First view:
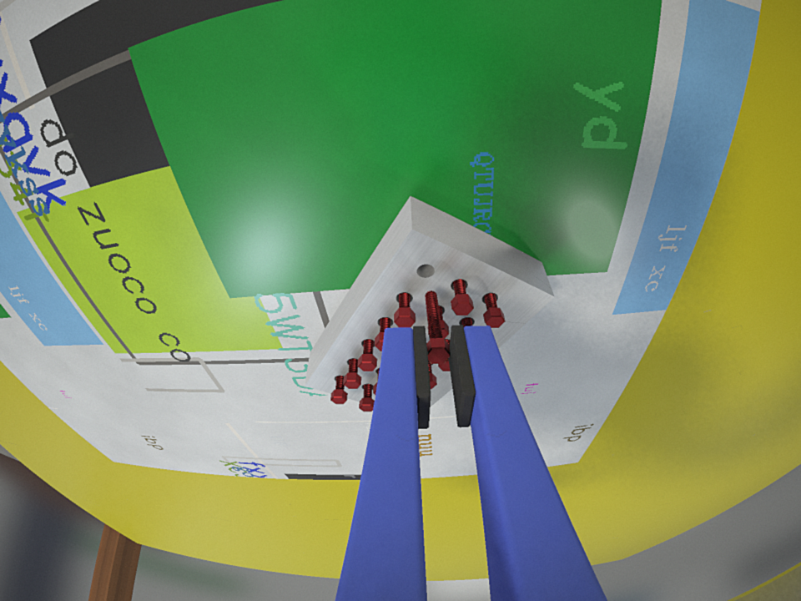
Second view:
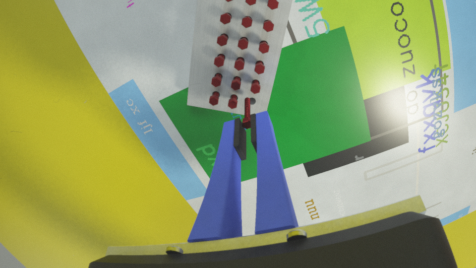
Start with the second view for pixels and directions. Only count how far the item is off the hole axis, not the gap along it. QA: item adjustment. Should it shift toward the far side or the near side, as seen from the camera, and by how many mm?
Far side, 2.9 mm

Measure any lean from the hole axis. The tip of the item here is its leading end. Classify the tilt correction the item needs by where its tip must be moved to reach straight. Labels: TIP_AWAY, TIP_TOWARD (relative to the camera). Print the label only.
TIP_AWAY

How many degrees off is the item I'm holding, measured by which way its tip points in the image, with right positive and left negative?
-3°

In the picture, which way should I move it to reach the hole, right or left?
right
